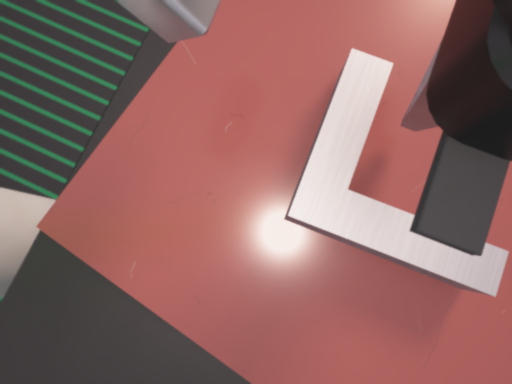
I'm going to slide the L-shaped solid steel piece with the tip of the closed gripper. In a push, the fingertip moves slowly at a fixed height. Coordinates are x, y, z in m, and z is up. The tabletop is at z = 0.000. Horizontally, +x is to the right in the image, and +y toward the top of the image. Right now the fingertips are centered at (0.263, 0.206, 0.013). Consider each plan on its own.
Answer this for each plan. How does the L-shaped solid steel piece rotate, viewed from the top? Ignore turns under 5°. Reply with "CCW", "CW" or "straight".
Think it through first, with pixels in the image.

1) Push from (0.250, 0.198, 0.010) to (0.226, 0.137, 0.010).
Center of mass: (369, 189)
Path: (382, 140) to (341, 256)
Looking along the push, its line passes 0.001 m right of the center of mass.
That leaves almost no lever to turn it.
Answer: straight

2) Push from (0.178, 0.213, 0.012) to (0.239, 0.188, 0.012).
Center of mass: (369, 189)
Path: (248, 114) to (365, 158)
Looking along the push, its line passes 0.015 m left of the center of mass.
Pushing on the left turns it clockwise.
Answer: CW

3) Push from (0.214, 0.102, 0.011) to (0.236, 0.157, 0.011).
Center of mass: (369, 189)
Path: (321, 328) to (360, 217)
Looking along the push, its line passes 0.001 m right of the center of mass.
That leaves almost no lever to turn it.
Answer: straight
